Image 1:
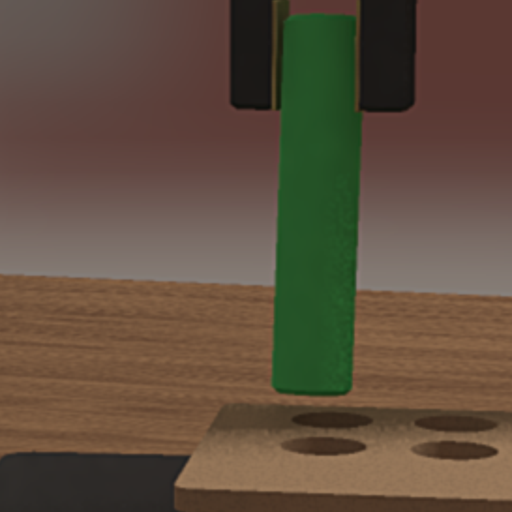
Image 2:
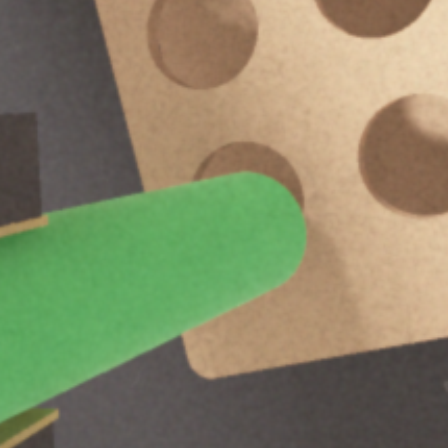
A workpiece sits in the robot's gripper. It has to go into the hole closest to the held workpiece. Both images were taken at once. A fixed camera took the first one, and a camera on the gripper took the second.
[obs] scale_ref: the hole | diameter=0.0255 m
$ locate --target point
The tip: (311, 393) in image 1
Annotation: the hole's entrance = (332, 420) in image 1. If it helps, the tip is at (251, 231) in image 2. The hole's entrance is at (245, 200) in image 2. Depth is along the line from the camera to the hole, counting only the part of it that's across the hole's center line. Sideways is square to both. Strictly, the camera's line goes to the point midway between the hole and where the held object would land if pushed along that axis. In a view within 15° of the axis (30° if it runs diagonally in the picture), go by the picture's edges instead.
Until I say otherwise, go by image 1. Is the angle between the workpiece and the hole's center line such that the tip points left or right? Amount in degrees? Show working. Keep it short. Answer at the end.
Tip at (311, 393)
50 mm back along its center line: (317, 231)
If it were straight, that would be at (313, 232)
The difference has a component of 3.9 px right
At about 3.28 px/mm, that's 3.9 / 3.28 = 1.2 mm
Its back end leans asin(1.2 / 50) = 1° that way, so its tip points left
=> 1 degree left
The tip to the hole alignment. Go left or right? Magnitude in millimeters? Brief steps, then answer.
Tip at (311, 393), hole at (332, 420)
Gap along the axis ≈ 8.7 mm
Pushed straight in, it lands at (311, 420)
Its miss has a component of 21.1 px left
Scale that way ≈ 3.24 px/mm
Offset = 21.1 / 3.24 = 6.5 mm
=> 6.5 mm right
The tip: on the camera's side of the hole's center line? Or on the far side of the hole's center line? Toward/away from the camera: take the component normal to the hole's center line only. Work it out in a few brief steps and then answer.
Image 1: tip at (311, 393), hole at (332, 420)
Image 2: tip at (251, 231), hole at (245, 200)
Let g be the gap along the axis, d the offset away from image 1's camera, and s the offset to the right in image 1
s ≈ -6.5 mm
In image 1 it looks 8.2 mm out along the axis: 0.98 g + 0.2 d = 8.2
In image 2 it looks 1.0 mm out along the axis: 0.29 g + 0.96 d - 0.01 s = 1.0
Solving: g = 8.7 mm, d = -1.7 mm
=> camera's side
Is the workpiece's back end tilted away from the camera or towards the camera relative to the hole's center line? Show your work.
If it were straight, the workpiece would be seen about 79° from end-on
It's seen about 85° from end-on
Its back end leans 85 - 79 = 6° away from the camera, so its tip points towards the camera
=> away
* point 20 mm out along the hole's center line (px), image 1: (333, 356)
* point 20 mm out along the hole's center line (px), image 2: (217, 209)
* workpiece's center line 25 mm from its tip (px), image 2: (200, 249)
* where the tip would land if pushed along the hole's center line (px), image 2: (262, 226)
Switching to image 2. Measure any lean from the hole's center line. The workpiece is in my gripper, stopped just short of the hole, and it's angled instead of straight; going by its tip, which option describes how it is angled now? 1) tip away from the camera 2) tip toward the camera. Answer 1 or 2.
2
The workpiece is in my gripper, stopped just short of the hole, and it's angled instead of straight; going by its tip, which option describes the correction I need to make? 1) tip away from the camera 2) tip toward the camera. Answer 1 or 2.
1
